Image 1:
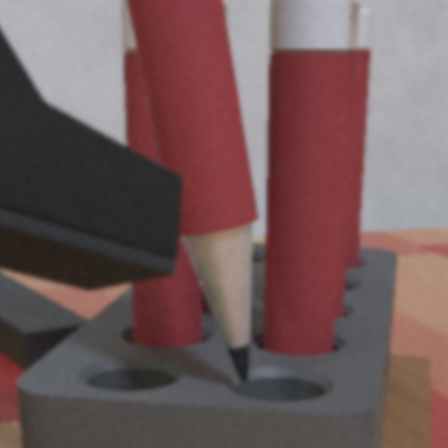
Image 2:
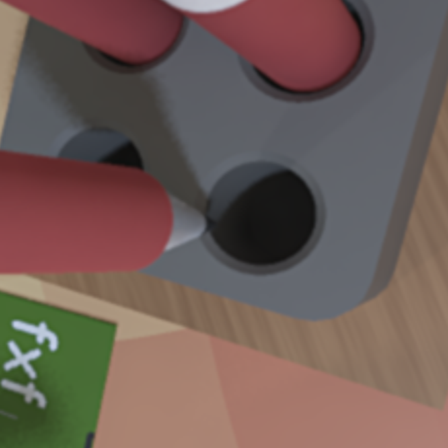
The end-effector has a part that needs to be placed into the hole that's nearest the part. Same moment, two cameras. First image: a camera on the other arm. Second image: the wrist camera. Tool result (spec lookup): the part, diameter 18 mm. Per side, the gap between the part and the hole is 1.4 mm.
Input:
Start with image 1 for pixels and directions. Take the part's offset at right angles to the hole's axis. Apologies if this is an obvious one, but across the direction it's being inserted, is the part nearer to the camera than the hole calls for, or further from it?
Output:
nearer
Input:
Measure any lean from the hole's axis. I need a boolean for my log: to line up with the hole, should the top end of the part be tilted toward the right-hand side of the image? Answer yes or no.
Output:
yes
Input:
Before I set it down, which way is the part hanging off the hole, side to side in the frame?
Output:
Left
